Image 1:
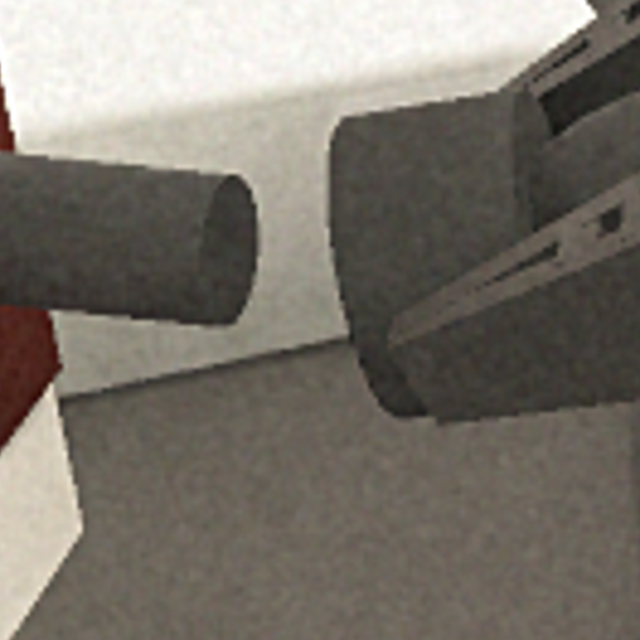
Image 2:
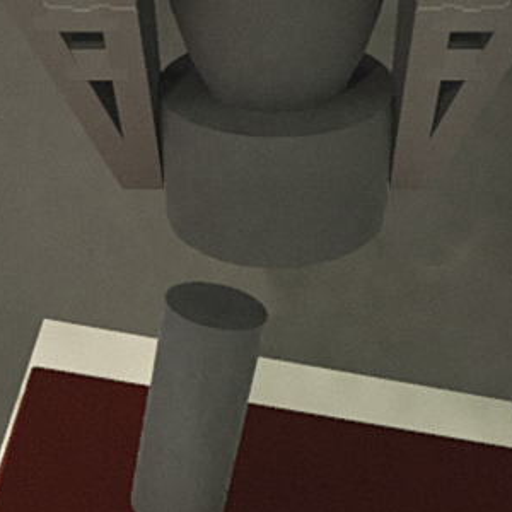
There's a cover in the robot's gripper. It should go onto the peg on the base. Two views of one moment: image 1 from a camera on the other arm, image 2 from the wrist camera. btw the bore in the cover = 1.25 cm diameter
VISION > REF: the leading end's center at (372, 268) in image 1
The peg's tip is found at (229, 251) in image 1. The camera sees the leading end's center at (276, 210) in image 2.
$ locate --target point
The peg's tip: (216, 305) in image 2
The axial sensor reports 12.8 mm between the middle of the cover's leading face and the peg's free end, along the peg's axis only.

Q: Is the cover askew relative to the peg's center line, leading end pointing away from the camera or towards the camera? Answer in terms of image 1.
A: Towards
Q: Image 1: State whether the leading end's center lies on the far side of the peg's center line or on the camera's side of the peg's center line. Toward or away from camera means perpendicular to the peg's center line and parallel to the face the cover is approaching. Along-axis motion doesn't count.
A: Camera's side
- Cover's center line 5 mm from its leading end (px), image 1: (439, 258)
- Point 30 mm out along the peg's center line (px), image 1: (616, 290)
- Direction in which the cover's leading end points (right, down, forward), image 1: [-0.99, 0.15, 0.05]
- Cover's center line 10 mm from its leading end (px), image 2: (276, 117)
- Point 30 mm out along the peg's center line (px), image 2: (273, 22)
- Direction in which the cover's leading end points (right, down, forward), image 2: [0.00, 0.72, 0.70]
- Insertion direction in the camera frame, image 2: [-0.21, 0.80, 0.56]
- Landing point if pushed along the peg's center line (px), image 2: (251, 321)
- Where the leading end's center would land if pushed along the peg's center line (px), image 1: (205, 252)
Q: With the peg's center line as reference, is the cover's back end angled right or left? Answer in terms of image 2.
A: Left
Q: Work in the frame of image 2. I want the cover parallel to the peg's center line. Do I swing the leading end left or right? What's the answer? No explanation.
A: Left
